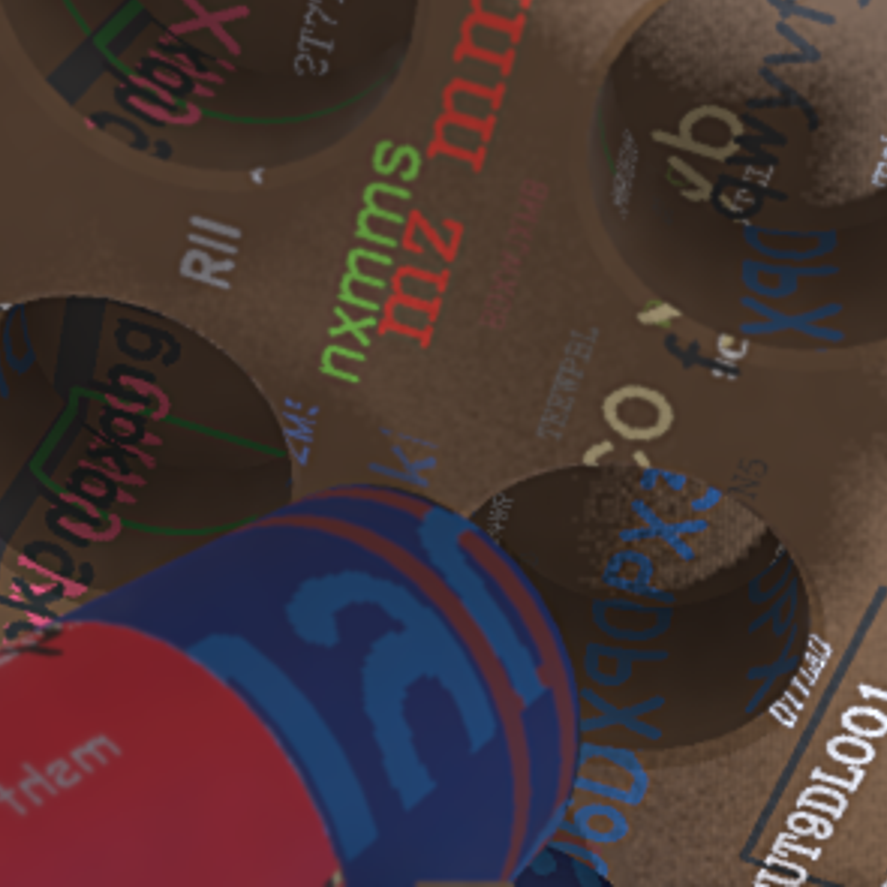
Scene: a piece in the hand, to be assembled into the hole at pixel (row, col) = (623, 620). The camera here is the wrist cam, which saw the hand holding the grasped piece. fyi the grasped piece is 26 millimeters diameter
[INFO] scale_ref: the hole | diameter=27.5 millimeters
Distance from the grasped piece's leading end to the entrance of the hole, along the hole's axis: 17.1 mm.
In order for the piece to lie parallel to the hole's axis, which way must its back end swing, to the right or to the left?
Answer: Right
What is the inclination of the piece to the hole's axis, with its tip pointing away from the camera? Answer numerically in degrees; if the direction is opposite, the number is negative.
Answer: 16
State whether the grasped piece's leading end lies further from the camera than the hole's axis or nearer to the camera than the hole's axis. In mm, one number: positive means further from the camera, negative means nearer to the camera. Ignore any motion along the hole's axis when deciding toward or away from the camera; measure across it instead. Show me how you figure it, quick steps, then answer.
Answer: Tip at (395, 686), hole at (620, 623)
Gap along the axis ≈ 17.1 mm
Pushed straight in, it lands at (445, 510)
Its miss has a component of 73.9 px nearer to the camera
Scale that way ≈ 10.58 px/mm
Offset = 73.9 / 10.58 = 7.0 mm
So: -7.0
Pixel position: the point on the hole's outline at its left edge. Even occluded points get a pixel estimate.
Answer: (437, 584)
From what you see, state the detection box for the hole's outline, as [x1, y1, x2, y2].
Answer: [437, 472, 811, 759]
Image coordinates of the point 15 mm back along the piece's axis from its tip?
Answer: (246, 796)
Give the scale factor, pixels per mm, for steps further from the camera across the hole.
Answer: 10.3
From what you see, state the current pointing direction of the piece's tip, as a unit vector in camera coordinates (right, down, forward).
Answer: [0.47, -0.11, 0.88]
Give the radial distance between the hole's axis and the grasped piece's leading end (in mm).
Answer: 15.6
